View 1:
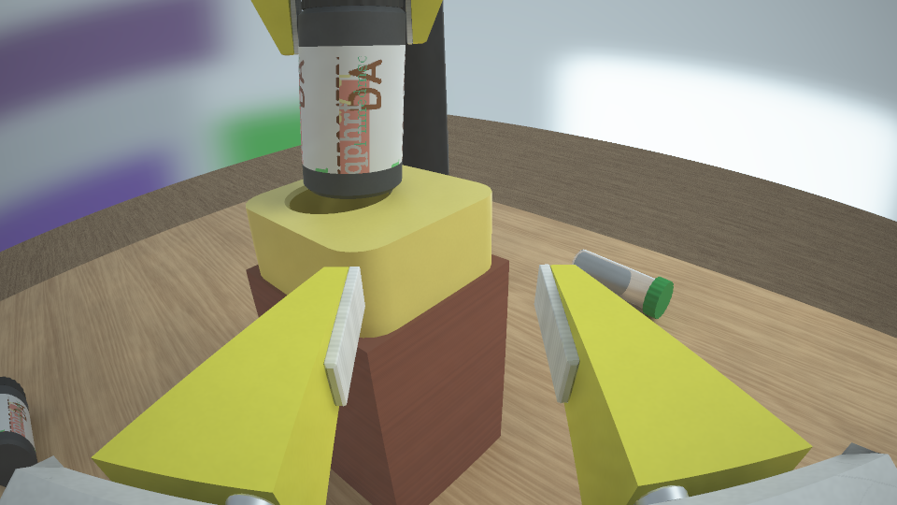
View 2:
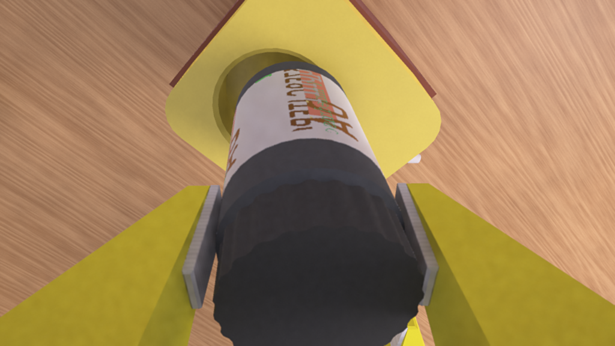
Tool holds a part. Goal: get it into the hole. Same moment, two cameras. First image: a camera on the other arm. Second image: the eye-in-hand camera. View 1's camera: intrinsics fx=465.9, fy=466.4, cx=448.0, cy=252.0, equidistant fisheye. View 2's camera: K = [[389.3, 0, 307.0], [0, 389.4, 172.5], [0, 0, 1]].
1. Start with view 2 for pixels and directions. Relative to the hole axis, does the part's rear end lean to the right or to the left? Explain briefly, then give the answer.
Leading end at [292, 115]
50 mm back along its center line: [305, 206]
If it were straight, that would be at [288, 207]
The difference has a component of 17.6 px to the right
At about 4.4 px/mm, that's 17.6 / 4.4 = 4.0 mm
Its rear end leans asin(4.0 / 50) = 5° that way, so its leading end points to the left
So: right
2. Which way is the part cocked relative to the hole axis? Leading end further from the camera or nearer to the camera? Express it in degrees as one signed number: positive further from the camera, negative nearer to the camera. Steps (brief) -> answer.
If it were straight, the part would be seen about 25° from end-on
It's seen about 25° from end-on
Its rear end leans 25 - 25 = 0°
So: 0
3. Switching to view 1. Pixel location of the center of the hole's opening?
[338, 193]
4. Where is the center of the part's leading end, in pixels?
[352, 183]
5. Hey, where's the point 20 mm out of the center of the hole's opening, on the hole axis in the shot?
[332, 142]
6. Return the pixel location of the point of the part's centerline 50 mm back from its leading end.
[351, 50]
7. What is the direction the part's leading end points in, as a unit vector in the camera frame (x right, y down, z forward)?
[-0.05, 0.89, 0.45]
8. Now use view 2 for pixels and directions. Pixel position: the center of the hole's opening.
[274, 110]
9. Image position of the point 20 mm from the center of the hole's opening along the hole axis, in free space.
[271, 138]
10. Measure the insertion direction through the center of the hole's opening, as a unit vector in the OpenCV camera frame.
[-0.01, -0.54, 0.84]
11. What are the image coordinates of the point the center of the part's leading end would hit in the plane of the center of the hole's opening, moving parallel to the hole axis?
[292, 111]
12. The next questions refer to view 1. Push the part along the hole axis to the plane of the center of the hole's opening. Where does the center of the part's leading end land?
[353, 192]
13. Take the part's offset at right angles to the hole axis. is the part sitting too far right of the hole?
yes
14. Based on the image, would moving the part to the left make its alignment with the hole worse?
No
